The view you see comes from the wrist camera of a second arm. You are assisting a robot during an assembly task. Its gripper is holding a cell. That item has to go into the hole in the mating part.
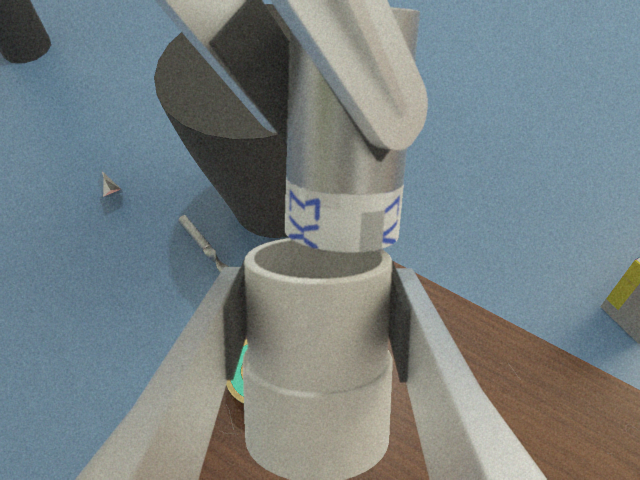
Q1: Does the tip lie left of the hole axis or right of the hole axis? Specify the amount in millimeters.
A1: 7 mm right

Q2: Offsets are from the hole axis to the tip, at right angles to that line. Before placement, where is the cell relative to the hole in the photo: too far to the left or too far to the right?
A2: It's too far to the right.

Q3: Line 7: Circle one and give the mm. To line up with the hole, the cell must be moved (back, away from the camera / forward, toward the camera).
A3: Forward, toward the camera, 10 mm

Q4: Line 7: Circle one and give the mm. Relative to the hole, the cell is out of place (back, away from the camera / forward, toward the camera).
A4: Back, away from the camera, 10 mm

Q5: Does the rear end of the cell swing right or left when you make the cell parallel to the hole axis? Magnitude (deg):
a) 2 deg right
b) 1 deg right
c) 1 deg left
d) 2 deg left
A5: d

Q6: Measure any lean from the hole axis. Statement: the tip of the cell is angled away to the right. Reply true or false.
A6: false

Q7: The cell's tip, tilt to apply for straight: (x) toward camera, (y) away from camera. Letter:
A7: x

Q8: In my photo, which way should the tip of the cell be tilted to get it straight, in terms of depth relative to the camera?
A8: Toward the camera
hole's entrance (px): [318, 256]
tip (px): [341, 232]
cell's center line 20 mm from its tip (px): [345, 165]
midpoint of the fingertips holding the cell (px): [350, 128]
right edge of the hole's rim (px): [382, 257]
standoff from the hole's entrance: 4 mm
